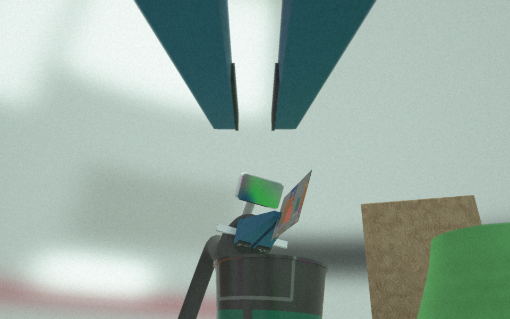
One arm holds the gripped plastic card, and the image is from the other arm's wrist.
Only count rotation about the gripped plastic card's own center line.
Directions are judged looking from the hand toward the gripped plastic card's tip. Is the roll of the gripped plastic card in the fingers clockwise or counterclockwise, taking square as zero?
Counterclockwise
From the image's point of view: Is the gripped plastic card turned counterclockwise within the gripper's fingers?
No
